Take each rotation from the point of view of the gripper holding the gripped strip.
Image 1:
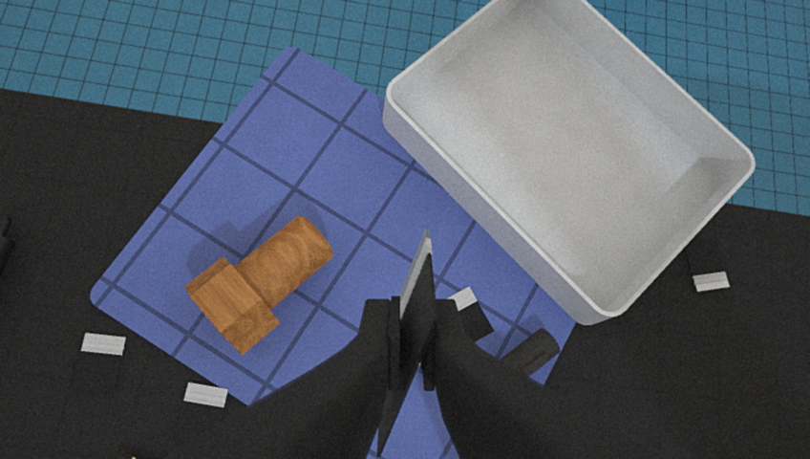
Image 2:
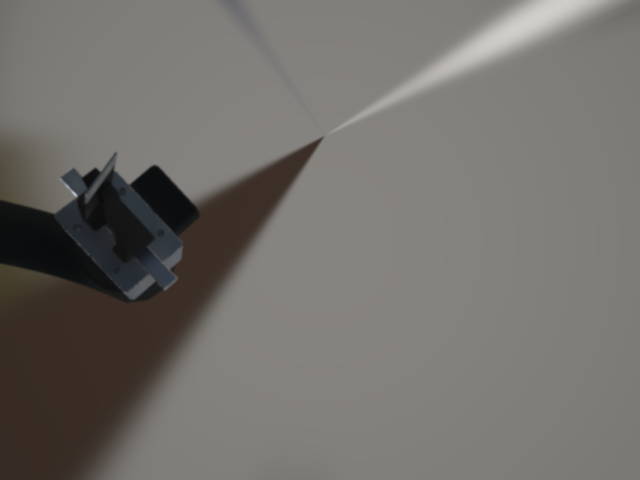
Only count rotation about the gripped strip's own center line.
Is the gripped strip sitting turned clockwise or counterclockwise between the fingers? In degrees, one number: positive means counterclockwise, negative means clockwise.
-19
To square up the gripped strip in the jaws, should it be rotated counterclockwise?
yes
